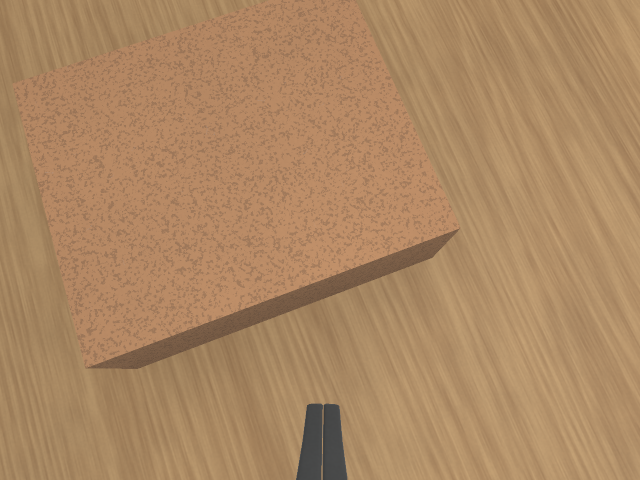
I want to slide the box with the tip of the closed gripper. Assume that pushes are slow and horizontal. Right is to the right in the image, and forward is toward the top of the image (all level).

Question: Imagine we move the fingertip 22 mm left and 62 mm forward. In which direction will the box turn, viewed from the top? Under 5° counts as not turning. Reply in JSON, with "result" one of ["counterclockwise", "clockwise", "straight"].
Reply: {"result": "straight"}

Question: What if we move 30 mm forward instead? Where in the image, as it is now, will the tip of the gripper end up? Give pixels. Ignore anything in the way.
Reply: [322, 298]

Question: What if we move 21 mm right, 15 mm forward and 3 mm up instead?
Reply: [402, 355]

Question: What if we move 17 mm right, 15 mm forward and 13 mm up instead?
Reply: [393, 351]
